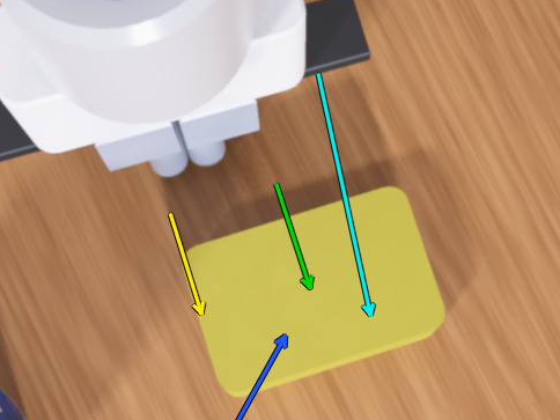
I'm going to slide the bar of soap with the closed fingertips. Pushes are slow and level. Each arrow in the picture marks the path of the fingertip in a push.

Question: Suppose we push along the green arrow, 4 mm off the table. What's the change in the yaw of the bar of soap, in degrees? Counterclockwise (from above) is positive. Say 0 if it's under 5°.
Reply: 0
